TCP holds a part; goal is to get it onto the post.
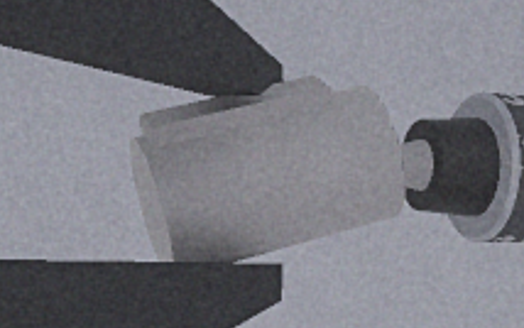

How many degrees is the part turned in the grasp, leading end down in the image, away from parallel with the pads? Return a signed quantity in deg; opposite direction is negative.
-16

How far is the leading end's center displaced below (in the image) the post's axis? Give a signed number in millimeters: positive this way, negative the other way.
-1.6

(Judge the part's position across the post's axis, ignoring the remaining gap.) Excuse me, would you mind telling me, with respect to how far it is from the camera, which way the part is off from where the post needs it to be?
Too near the camera

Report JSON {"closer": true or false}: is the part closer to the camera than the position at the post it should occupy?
{"closer": true}

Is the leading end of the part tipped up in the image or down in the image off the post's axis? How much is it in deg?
Up, 16 degrees

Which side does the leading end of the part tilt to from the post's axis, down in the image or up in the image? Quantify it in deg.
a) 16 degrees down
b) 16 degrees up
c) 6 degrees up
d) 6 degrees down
b

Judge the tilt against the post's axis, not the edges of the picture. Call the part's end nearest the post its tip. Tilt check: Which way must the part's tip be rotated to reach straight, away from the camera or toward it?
The tip must be rotated 7° away from the camera.
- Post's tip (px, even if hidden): (383, 163)
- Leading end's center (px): (378, 151)
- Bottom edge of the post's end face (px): (383, 179)
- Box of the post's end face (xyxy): [376, 147, 390, 179]
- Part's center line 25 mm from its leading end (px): (186, 200)
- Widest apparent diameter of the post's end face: 31 px
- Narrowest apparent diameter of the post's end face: 14 px
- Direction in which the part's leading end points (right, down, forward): [0.89, -0.26, 0.38]
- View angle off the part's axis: 71 degrees
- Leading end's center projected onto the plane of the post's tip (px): (402, 152)
